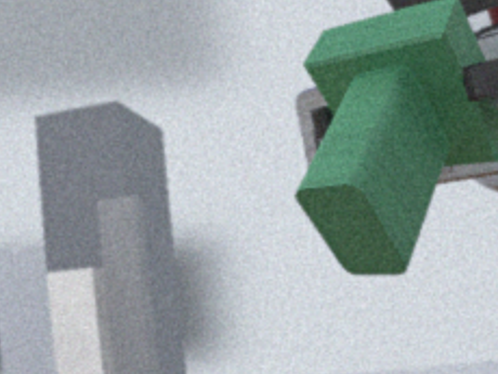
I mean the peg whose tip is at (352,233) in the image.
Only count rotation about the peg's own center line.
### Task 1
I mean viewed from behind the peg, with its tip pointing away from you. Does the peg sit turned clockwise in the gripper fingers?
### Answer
No
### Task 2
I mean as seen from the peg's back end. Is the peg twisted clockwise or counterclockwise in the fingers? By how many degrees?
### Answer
5° counterclockwise
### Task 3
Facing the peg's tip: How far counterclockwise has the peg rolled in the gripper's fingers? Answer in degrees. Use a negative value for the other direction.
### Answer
-5
